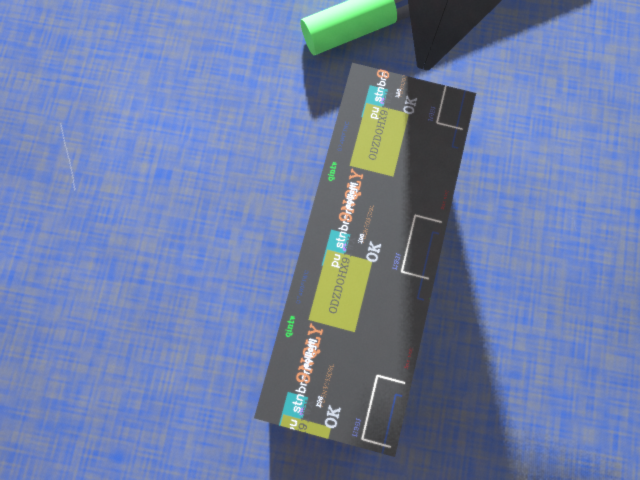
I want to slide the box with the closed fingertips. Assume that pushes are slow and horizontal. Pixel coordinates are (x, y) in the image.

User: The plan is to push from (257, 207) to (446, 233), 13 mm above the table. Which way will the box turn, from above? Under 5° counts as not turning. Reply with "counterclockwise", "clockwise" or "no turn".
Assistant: clockwise
